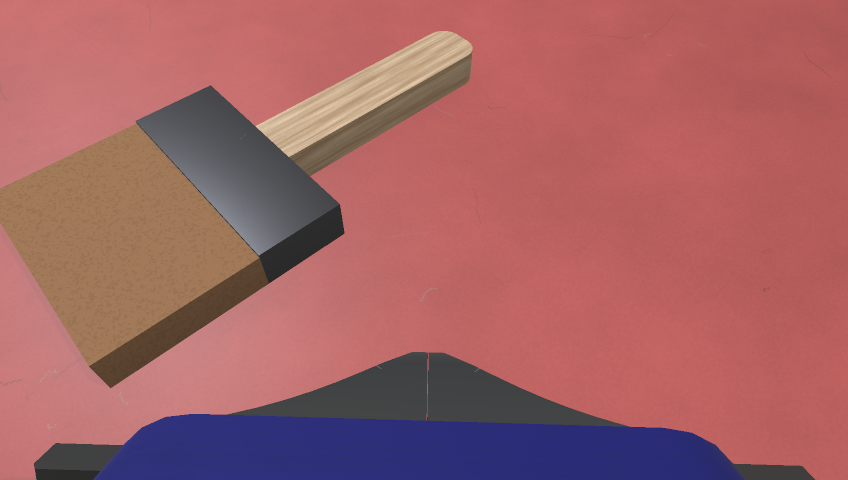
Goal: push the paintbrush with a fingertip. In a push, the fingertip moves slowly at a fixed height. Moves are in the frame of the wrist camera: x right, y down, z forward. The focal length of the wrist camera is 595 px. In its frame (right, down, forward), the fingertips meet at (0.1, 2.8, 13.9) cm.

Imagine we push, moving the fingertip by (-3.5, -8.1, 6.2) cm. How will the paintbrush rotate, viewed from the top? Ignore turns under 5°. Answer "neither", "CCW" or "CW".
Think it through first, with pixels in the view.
The push goes from (428, 361) to (324, 82).
In the view, it goes mostly up.
The center of mass is at (238, 175). Projected to the push's height, it's at (236, 169).
The push's line passes right of the center of mass.
Pushing up, right of the center of mass, turns it counterclockwise.
Answer: CCW

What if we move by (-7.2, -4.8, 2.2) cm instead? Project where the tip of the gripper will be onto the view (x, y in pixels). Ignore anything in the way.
(161, 168)
